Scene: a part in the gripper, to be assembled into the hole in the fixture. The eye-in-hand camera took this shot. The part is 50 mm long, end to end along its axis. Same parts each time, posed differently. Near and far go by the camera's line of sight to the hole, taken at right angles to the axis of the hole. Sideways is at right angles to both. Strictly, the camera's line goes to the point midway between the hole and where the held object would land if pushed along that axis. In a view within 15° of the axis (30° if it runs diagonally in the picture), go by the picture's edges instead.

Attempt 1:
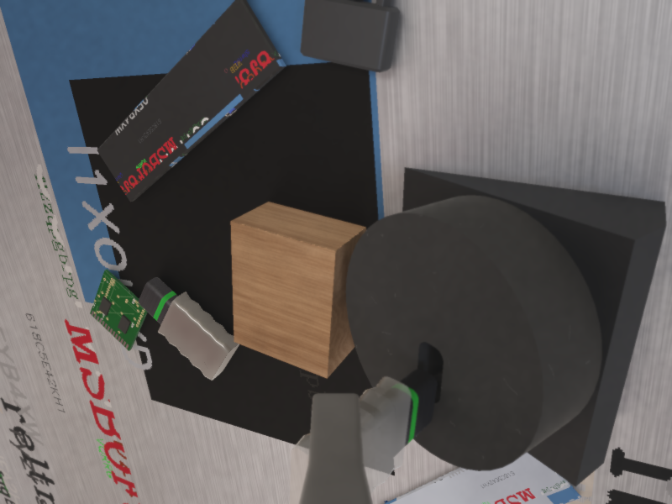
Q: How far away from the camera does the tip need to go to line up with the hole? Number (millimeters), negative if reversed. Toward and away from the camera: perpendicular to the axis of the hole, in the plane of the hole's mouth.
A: -5.8
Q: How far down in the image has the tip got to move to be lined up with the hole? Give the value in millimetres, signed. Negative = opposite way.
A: -4.7
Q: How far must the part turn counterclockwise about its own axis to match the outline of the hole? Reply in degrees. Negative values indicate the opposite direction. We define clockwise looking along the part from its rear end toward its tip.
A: 0
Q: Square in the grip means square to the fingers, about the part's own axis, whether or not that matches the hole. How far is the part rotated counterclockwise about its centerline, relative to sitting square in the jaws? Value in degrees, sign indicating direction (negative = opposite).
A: -1
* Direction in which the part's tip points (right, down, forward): [0.64, -0.25, 0.73]

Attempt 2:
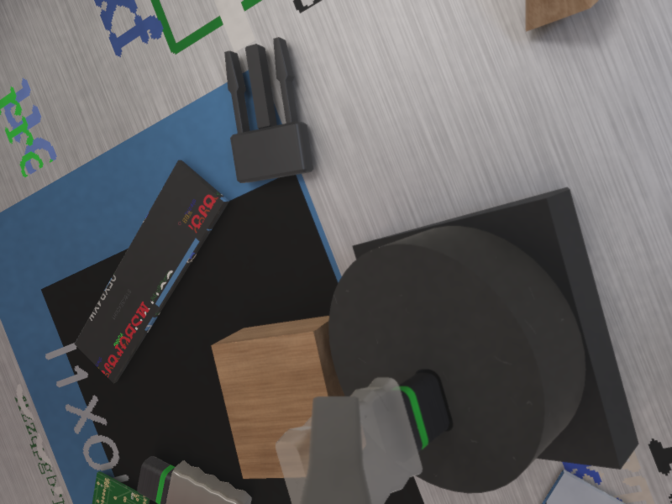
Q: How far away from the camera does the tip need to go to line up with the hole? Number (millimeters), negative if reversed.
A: -0.1
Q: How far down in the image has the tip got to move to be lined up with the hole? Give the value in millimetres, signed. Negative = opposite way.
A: 0.1
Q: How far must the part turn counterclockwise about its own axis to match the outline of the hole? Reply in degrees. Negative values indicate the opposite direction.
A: 0
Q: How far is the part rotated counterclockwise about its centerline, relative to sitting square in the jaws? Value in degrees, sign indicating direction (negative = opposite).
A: 27
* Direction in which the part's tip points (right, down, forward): [0.70, -0.23, 0.67]

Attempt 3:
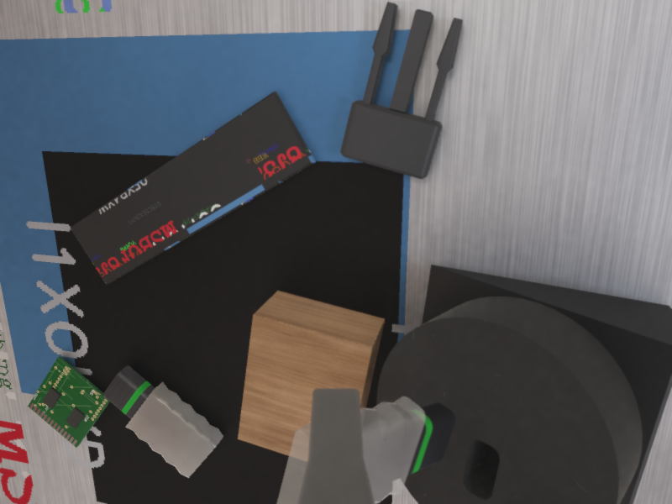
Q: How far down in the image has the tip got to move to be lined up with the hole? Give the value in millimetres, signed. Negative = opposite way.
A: 14.8
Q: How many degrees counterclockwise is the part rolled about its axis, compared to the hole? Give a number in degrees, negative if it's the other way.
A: -4
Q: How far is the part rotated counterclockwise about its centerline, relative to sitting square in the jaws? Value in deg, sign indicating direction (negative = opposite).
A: -2
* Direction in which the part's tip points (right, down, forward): [0.75, -0.01, 0.66]
